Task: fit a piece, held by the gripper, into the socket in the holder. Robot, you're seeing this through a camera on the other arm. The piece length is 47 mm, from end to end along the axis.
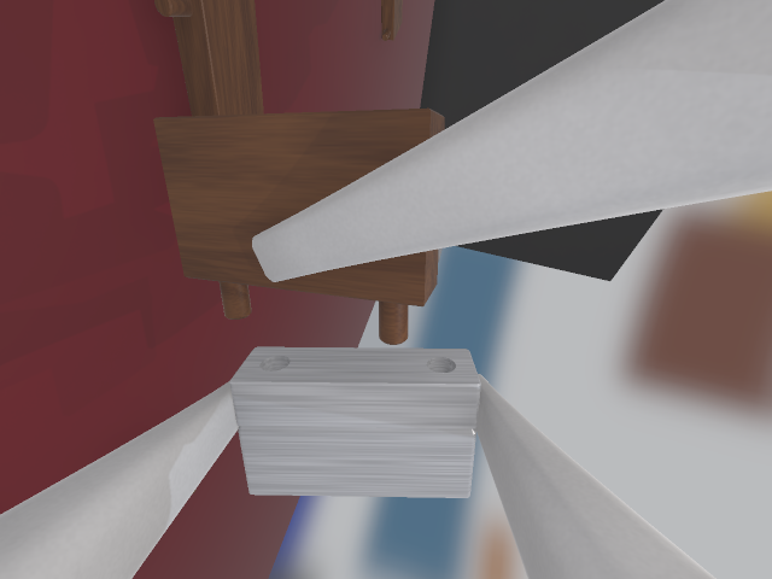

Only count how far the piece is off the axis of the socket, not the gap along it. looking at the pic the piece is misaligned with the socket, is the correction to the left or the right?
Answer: to the right

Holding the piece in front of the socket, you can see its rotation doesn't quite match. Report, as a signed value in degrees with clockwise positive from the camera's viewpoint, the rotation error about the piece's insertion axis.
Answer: +17 degrees

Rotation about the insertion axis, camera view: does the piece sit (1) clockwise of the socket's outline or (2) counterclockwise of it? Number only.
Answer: 1
